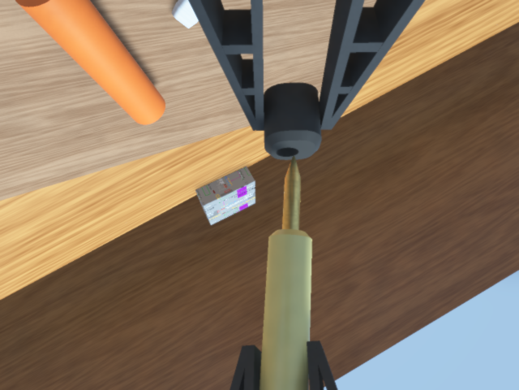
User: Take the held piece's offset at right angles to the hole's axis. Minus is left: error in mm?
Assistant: 2.1 mm

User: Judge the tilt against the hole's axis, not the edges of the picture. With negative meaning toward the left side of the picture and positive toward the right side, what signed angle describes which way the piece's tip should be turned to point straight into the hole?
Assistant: -4.7°
